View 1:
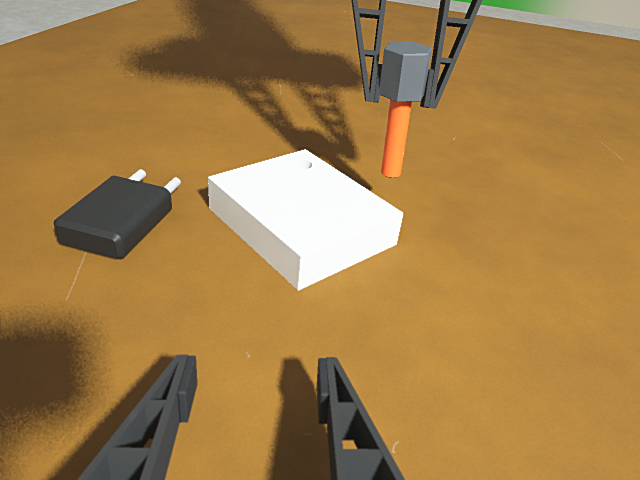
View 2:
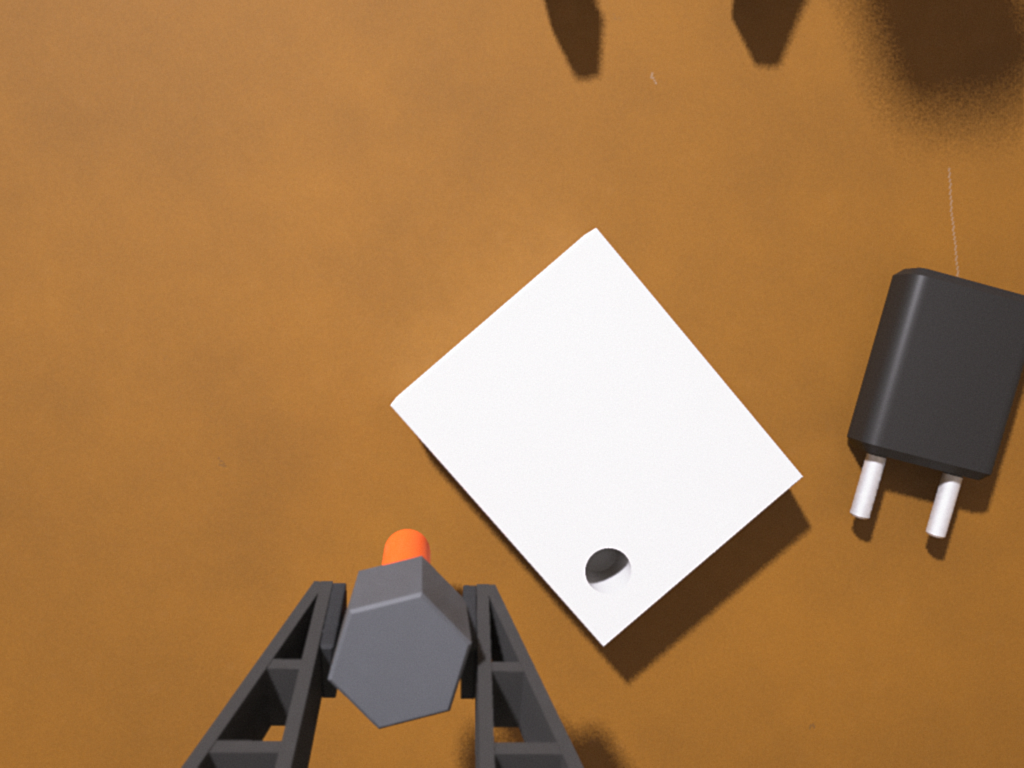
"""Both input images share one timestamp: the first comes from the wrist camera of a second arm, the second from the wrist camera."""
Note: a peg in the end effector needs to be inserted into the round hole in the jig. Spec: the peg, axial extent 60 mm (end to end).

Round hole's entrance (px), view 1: x=302, y=164
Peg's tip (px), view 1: x=390, y=173
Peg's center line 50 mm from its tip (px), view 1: x=405, y=71
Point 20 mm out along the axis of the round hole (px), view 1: x=305, y=126
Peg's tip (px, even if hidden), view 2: x=407, y=550
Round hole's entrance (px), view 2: x=608, y=570
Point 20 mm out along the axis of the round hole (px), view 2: x=624, y=600
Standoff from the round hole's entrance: 2.3 mm
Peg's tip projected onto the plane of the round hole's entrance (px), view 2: x=408, y=547
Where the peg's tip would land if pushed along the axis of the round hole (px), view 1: x=389, y=177
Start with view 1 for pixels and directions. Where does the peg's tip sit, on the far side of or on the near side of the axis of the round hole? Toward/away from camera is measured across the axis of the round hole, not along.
Near side
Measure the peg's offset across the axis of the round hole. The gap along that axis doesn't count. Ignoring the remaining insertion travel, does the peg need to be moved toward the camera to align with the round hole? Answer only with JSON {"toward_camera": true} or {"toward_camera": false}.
{"toward_camera": false}
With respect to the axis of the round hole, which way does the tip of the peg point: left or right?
Right
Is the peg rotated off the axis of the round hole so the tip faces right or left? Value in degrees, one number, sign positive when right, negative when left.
2
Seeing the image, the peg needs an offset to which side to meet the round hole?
The left
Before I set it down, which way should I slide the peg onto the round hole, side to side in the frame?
Left
